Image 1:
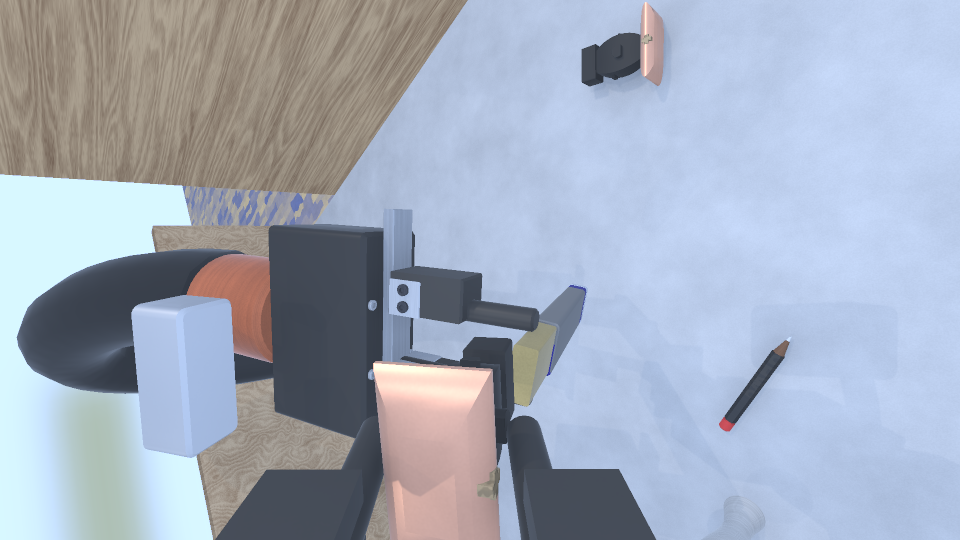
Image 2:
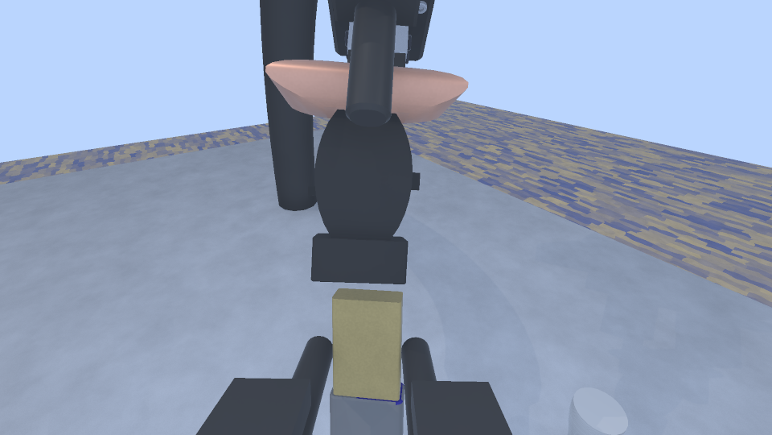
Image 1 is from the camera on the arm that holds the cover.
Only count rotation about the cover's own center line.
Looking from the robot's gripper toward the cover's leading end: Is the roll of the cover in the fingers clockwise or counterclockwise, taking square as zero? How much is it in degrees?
3° counterclockwise
